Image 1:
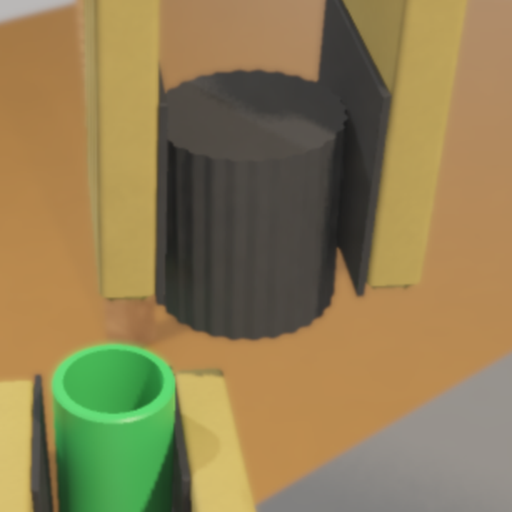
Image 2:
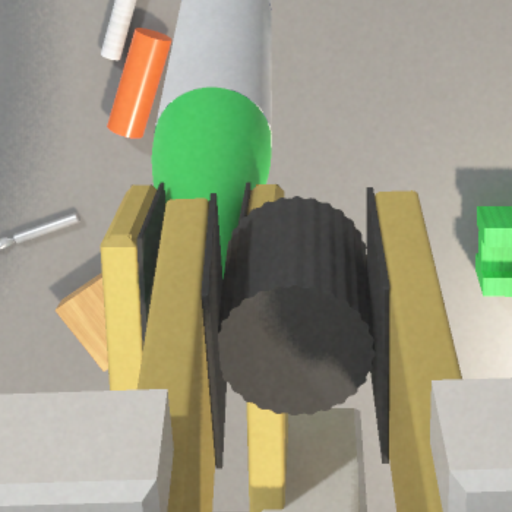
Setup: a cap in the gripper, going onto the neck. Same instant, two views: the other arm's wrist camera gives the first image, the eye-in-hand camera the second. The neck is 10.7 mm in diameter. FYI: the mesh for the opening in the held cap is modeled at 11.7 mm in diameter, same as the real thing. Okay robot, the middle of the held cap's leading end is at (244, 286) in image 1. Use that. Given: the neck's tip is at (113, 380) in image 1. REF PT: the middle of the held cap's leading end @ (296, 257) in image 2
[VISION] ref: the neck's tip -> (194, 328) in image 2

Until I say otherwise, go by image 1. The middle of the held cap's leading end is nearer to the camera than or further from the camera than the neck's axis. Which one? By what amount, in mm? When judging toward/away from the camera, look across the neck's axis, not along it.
12.3 mm further

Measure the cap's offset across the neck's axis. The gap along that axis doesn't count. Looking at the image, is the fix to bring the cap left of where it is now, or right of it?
The fix is to bring it left.

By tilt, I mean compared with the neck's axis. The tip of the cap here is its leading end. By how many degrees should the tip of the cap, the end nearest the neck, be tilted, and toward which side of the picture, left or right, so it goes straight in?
2° to the left
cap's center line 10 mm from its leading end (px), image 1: (246, 194)
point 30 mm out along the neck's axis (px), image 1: (109, 61)
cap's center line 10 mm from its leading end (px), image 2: (295, 307)
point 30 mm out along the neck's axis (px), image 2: (176, 509)
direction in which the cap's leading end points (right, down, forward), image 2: [0.04, -0.44, 0.90]
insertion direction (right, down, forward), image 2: [0.01, -0.43, 0.90]
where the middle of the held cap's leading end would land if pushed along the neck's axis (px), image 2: (296, 250)
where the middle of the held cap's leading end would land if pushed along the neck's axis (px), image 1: (243, 300)
